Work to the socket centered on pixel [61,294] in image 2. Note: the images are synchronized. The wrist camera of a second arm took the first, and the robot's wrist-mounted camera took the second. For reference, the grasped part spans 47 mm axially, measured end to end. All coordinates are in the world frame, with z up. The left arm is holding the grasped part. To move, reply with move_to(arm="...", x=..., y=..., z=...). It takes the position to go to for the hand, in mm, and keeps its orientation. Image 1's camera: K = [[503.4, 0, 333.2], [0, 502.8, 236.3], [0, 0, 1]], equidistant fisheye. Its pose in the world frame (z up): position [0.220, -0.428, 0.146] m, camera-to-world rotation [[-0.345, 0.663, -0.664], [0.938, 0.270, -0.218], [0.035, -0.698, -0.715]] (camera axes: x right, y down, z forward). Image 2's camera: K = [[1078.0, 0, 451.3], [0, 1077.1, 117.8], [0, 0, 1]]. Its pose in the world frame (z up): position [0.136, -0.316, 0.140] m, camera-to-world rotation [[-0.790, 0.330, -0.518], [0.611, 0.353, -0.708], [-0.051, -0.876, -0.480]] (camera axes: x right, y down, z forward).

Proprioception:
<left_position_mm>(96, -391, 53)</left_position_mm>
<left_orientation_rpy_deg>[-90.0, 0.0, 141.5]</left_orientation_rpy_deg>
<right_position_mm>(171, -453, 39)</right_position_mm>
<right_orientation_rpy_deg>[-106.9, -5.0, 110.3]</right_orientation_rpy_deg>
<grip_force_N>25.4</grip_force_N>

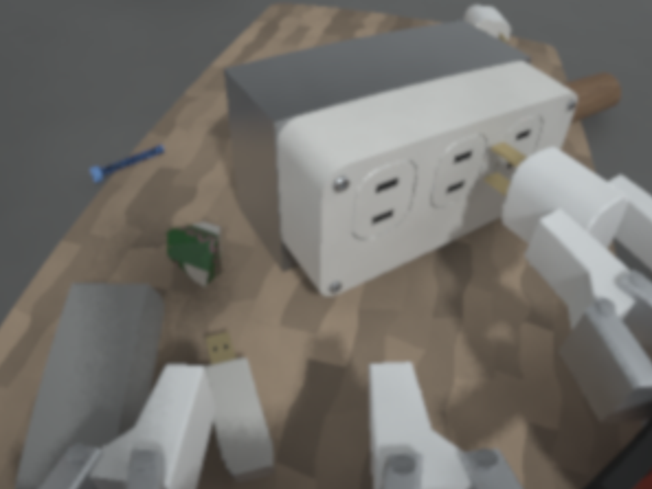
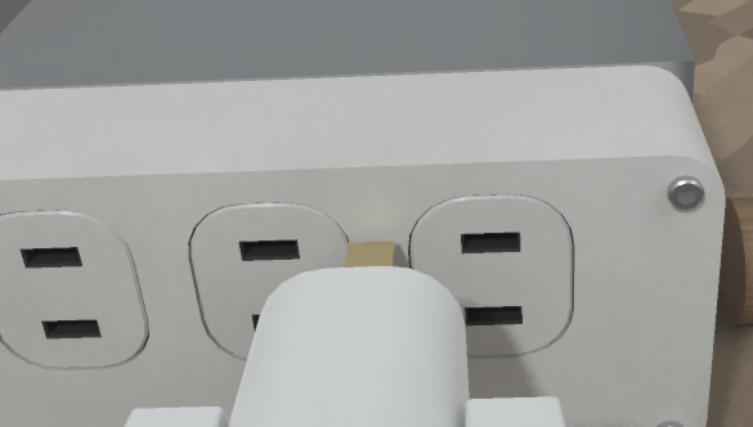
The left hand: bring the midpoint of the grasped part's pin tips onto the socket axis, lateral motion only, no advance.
move_to(arm="left", x=131, y=-419, z=52)
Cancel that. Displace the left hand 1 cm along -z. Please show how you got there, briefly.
Now at (96, -391, 53)
Move by (0, 0, -10)
x: 96 + 0 = 96
y: -391 + 0 = -391
z: 53 - 10 = 43
=> move_to(arm="left", x=96, y=-391, z=43)
